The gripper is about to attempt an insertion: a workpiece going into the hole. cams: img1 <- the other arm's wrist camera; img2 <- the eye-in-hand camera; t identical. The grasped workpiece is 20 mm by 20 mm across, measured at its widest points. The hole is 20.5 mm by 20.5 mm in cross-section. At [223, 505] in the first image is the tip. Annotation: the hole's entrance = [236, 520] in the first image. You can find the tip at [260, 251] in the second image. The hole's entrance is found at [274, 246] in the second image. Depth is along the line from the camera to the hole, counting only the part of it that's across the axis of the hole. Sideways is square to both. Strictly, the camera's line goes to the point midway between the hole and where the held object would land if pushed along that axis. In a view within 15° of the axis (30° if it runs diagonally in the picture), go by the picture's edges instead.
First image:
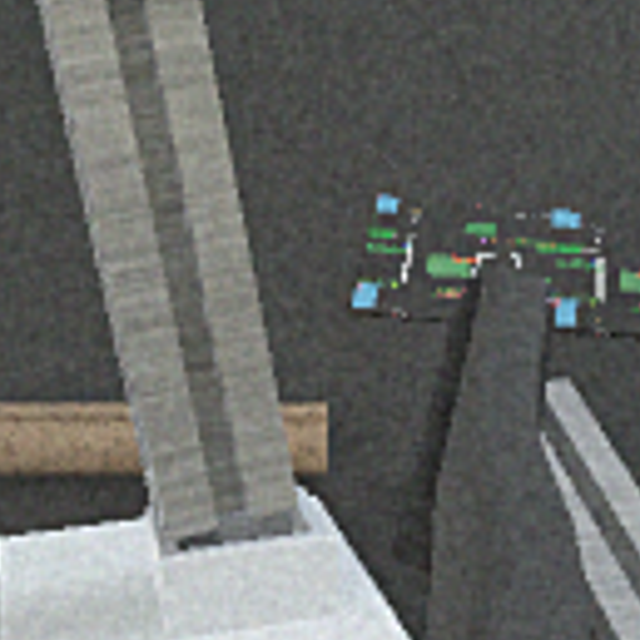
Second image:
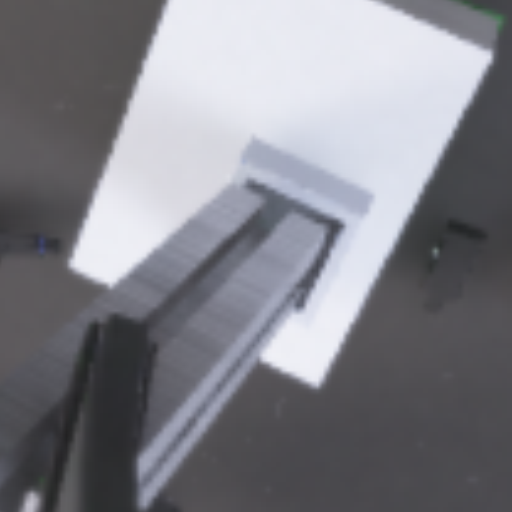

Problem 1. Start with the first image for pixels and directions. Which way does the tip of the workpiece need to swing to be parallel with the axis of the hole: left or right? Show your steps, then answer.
Tip at [223, 505]
50 mm back along its center line: [156, 188]
If it were straight, that would be at [193, 183]
The difference has a component of 37.1 px left
At about 6.91 px/mm, that's 37.1 / 6.91 = 5.4 mm
Its back end leans asin(5.4 / 50) = 6° that way, so its tip points right
So: left
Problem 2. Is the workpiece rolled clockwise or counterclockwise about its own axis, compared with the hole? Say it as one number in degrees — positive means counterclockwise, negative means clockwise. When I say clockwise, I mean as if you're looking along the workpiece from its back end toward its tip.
3
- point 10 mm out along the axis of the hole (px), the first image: [231, 459]
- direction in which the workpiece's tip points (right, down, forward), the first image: [0.15, 0.95, 0.29]
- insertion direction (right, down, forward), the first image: [0.05, 0.96, 0.26]
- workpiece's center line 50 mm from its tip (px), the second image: [165, 354]
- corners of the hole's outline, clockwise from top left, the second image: [246, 176], [346, 223], [301, 313], [206, 267]
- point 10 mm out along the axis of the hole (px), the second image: [264, 266]
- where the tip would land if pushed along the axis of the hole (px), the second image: [263, 245]
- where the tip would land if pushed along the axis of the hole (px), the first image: [225, 523]
